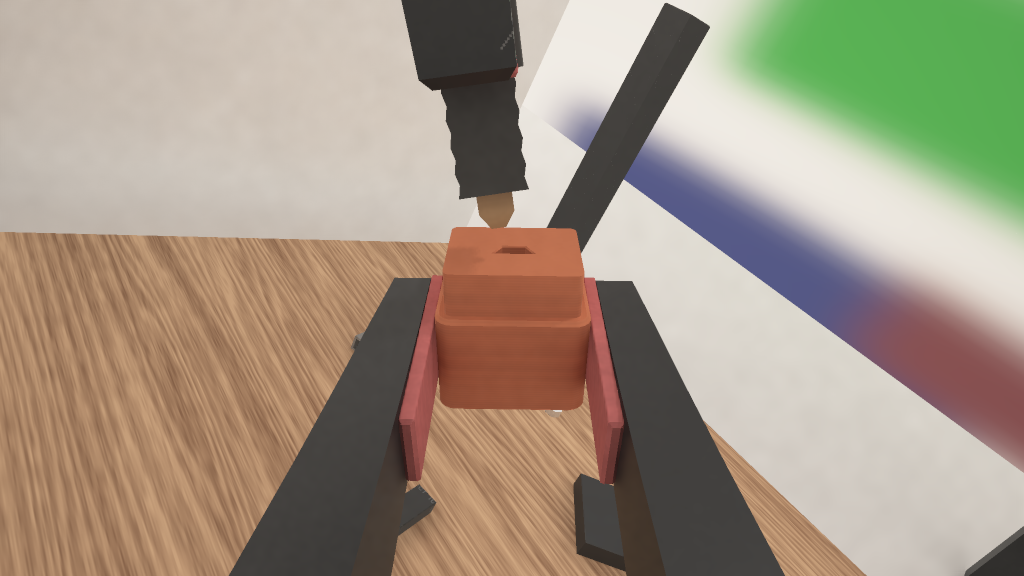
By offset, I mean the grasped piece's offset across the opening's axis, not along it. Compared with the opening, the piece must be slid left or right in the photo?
Right

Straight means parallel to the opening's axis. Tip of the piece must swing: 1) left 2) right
1

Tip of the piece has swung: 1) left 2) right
2

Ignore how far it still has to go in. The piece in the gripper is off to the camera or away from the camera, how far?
To the camera, 1.7 mm.

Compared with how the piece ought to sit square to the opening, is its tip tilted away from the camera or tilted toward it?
Toward it
